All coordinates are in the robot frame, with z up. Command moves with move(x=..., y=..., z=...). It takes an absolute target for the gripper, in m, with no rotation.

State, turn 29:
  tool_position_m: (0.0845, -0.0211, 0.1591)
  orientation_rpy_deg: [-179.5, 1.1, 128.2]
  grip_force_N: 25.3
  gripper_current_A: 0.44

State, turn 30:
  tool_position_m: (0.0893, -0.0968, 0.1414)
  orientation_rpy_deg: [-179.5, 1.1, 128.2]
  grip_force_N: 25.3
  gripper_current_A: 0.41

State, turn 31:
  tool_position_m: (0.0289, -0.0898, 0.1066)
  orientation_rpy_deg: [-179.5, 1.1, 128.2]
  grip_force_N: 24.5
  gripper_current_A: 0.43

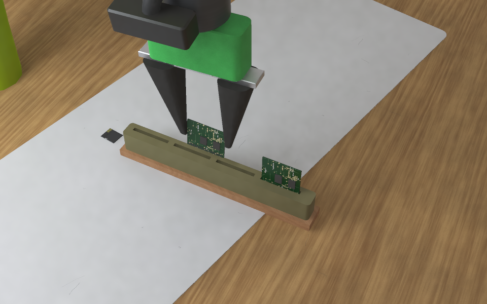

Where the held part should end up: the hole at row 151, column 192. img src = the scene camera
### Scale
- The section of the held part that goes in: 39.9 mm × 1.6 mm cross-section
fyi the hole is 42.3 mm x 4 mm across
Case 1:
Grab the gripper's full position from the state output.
(0.0289, -0.0898, 0.1066)
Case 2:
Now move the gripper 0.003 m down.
move(x=0.0289, y=-0.0898, z=0.1036)
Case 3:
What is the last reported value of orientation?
[-179.5, 1.1, 128.2]
